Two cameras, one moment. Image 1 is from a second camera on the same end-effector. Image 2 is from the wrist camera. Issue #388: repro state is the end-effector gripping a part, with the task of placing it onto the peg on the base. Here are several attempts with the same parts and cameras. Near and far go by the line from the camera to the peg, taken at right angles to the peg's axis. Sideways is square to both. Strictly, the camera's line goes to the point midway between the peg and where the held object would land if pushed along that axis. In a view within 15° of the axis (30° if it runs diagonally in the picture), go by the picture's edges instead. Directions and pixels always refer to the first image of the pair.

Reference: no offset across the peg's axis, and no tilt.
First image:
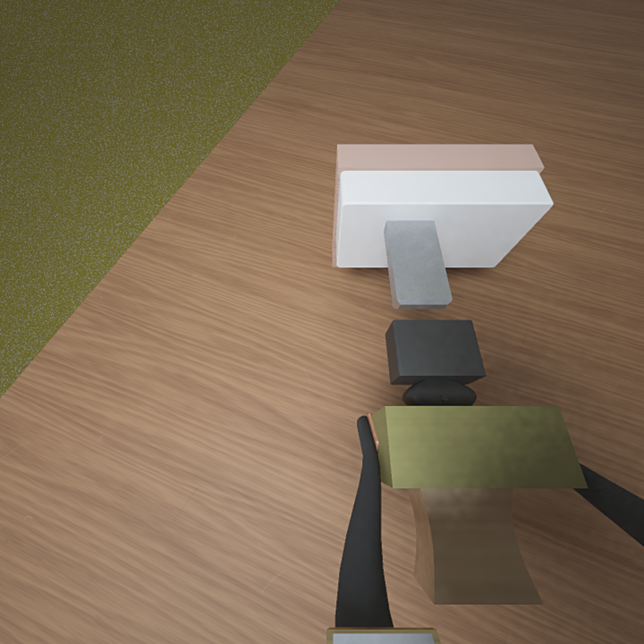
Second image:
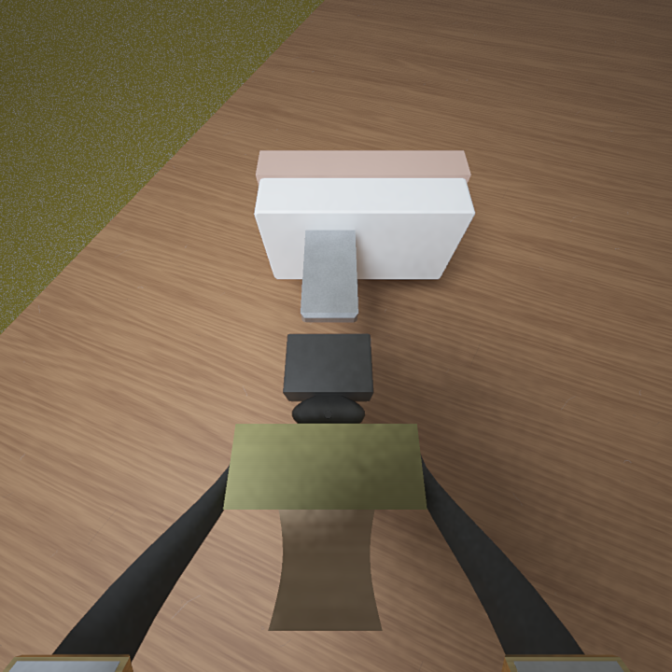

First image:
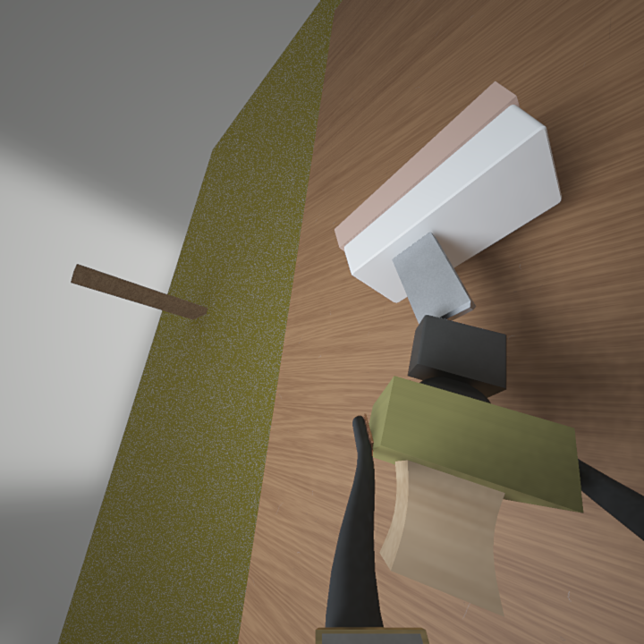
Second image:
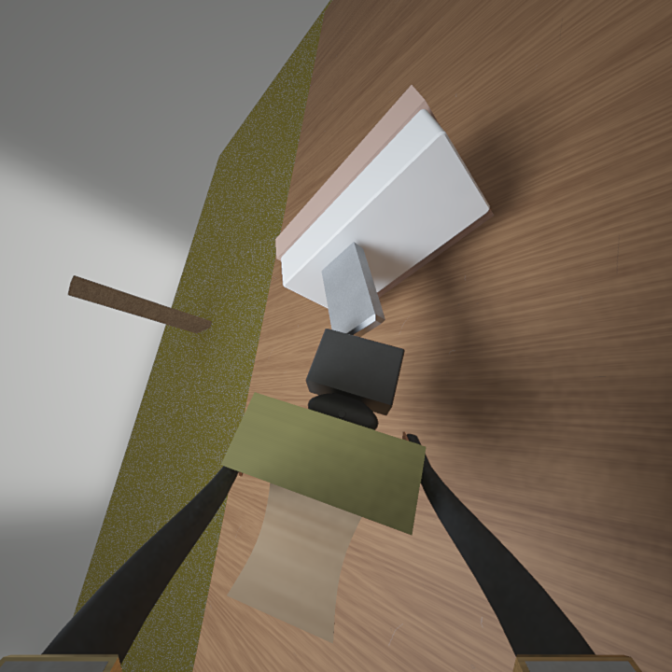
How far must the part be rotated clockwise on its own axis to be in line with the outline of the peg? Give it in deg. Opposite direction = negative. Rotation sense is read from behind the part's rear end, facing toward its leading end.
-44.6

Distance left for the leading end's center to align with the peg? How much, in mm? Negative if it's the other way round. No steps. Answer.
1
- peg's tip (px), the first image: [448, 320]
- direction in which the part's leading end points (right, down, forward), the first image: [0.30, -0.84, 0.45]
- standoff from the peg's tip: 8 mm

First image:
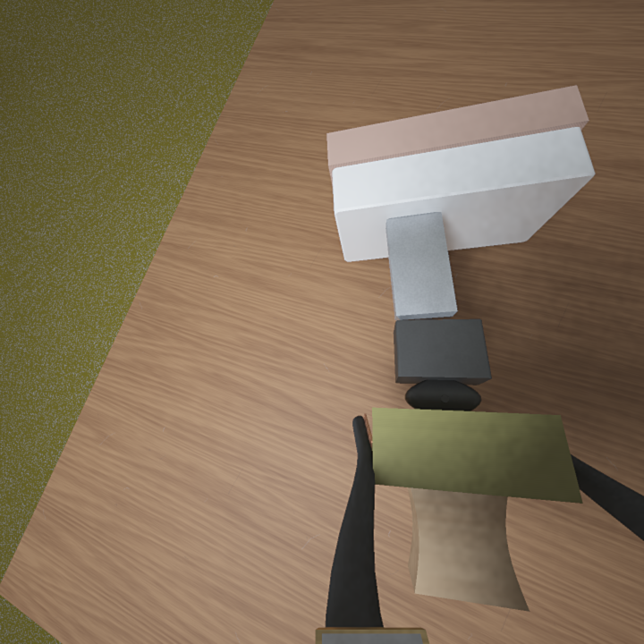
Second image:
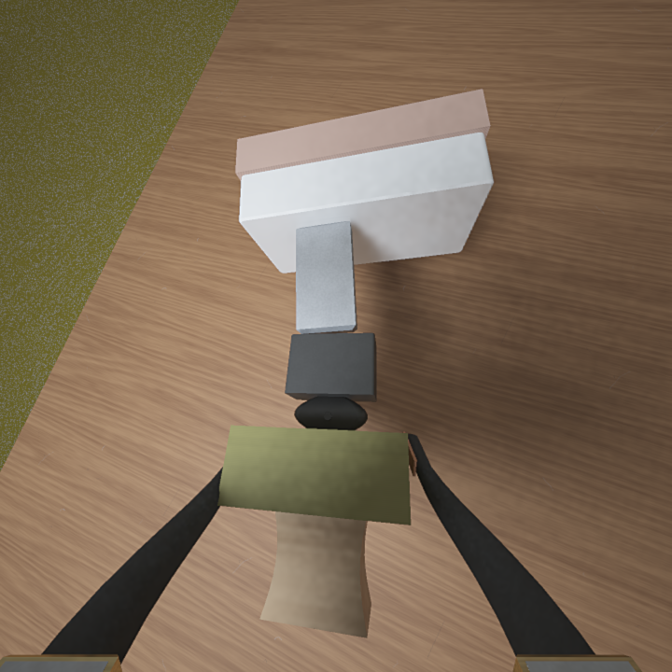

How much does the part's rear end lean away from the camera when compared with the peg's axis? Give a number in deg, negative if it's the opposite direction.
-9.1

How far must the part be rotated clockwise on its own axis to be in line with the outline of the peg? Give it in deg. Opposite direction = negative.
-0.1

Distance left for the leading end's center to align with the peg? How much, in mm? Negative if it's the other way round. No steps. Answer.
3
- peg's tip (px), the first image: [425, 319]
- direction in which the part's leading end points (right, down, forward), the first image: [0.05, -0.93, 0.37]
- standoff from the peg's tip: 3 mm

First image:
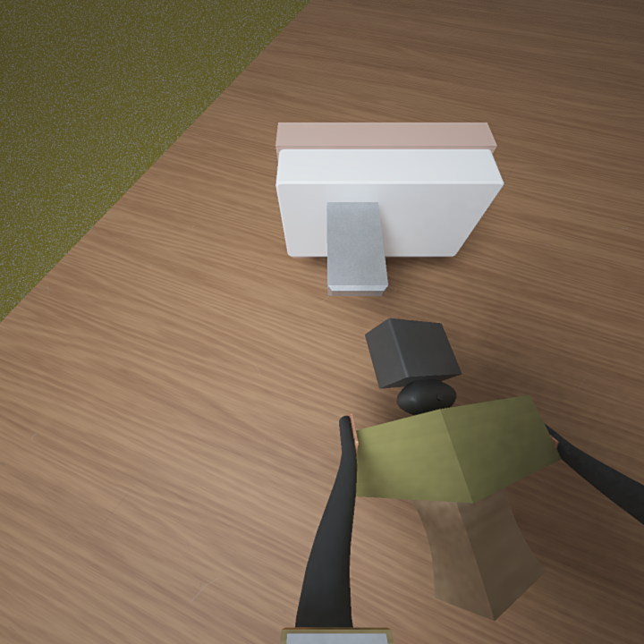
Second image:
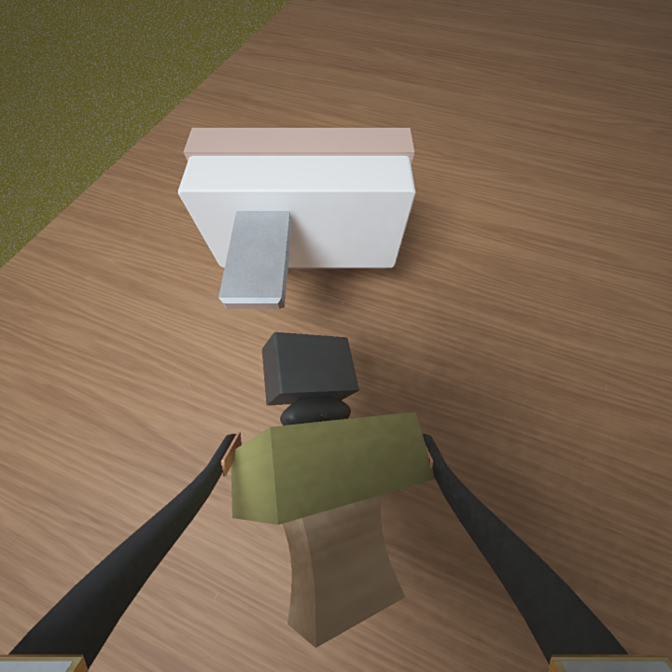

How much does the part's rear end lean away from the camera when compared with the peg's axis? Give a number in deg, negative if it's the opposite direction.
2.8

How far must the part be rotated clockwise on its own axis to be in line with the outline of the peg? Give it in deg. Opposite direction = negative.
-30.0

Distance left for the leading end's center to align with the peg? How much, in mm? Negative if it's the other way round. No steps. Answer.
18
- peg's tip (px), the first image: [357, 293]
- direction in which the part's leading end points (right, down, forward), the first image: [-0.18, -0.89, 0.41]
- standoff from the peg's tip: 11 mm

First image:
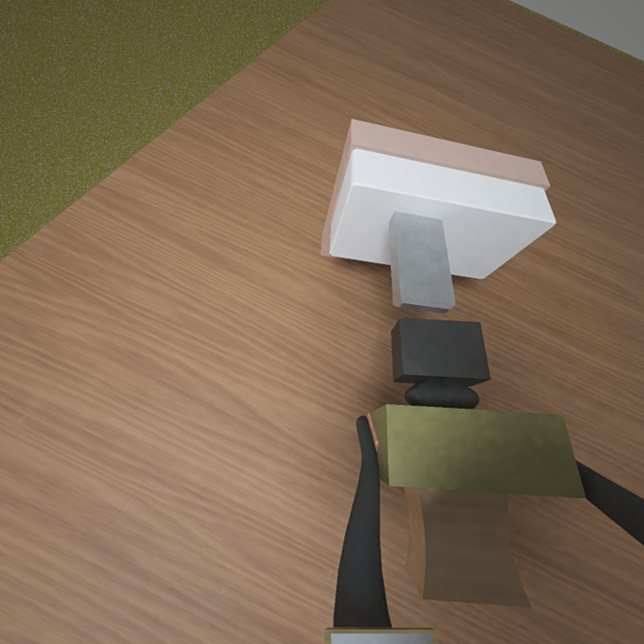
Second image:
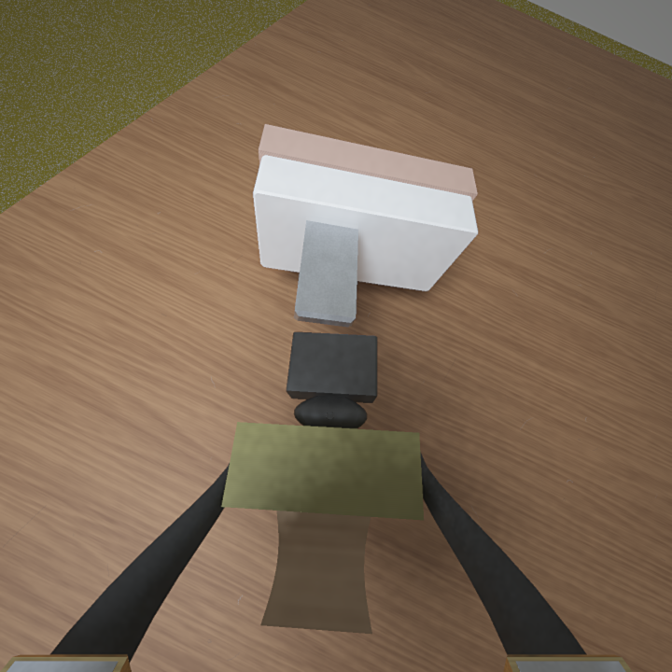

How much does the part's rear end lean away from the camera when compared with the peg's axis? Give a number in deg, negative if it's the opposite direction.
0.9

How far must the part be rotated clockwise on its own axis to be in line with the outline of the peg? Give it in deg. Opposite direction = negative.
9.9

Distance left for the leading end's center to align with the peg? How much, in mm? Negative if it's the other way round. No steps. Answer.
3
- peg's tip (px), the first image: [424, 308]
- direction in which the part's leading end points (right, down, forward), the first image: [0.06, -0.92, 0.39]
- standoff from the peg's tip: 6 mm

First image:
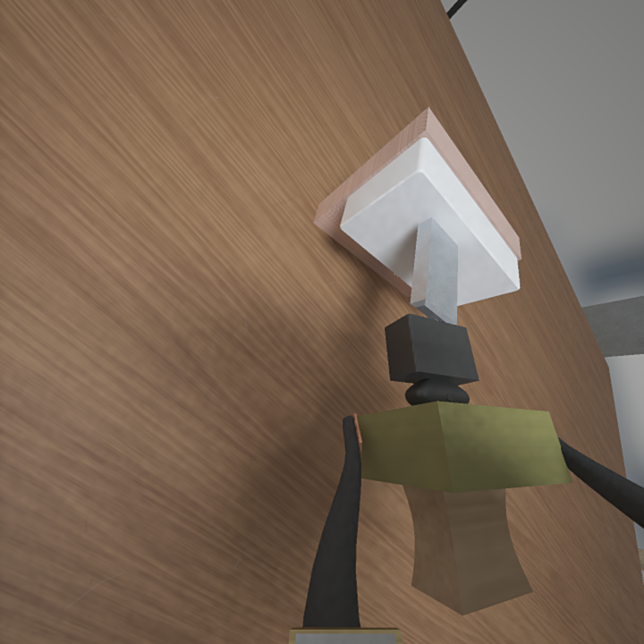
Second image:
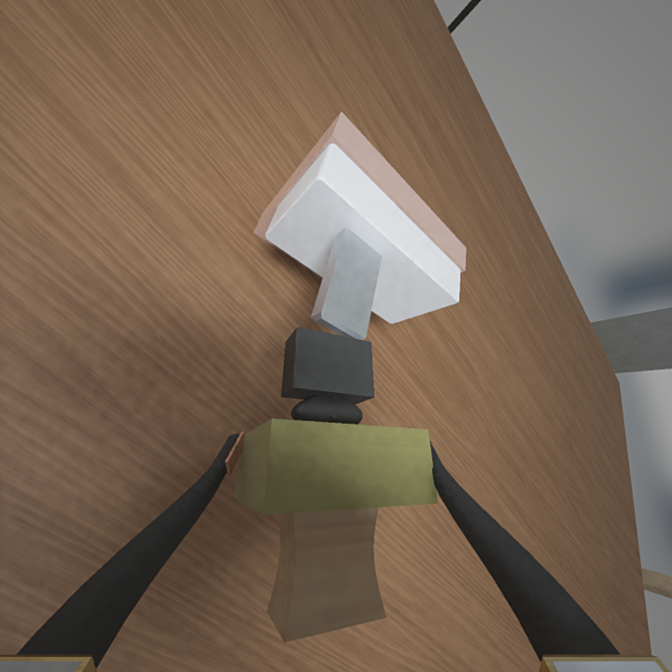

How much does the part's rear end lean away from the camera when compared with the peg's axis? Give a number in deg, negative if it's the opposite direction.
4.8

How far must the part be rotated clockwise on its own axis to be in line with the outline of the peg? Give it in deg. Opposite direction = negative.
13.5

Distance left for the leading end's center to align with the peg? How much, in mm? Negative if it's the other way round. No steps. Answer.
-3
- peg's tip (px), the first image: [433, 317]
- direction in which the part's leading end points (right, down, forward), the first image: [0.00, -0.91, 0.42]
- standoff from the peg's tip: 5 mm
